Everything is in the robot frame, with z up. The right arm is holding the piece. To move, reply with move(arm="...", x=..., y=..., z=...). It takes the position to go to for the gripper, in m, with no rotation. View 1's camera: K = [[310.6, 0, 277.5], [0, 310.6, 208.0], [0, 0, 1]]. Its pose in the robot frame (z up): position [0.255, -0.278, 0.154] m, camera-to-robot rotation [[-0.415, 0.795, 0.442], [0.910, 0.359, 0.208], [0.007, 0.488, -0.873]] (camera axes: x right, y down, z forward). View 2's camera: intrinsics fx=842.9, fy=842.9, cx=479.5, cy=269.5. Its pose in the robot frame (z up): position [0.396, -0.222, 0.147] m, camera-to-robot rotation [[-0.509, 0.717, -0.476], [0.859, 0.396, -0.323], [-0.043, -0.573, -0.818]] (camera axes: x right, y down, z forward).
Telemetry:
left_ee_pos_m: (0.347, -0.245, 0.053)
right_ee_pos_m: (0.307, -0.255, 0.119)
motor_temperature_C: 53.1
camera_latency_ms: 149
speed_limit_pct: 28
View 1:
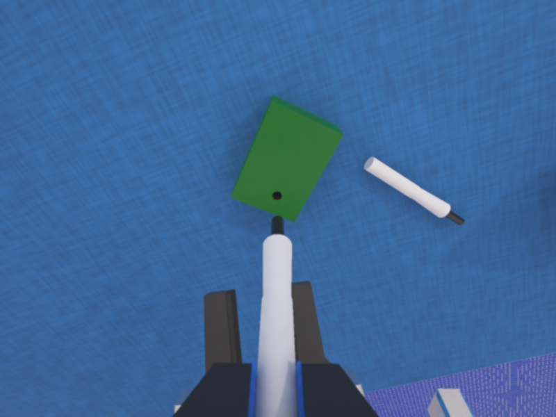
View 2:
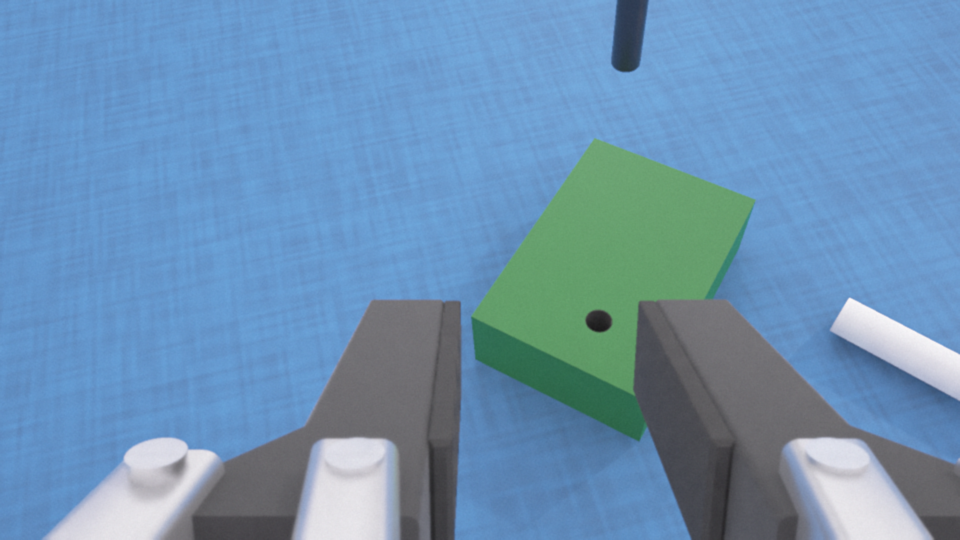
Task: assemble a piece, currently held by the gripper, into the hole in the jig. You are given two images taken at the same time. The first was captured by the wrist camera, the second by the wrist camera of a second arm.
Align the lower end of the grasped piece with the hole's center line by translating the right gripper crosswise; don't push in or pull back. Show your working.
Now at (0.307, -0.255, 0.119)
Move by (0.013, 0.006, 0.000)
x: 0.307 + 0.013 = 0.320
y: -0.255 + 0.006 = -0.249
z: 0.119 + 0.000 = 0.119
=> move(arm="right", x=0.320, y=-0.249, z=0.119)

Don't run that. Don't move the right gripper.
move(arm="right", x=0.307, y=-0.255, z=0.119)
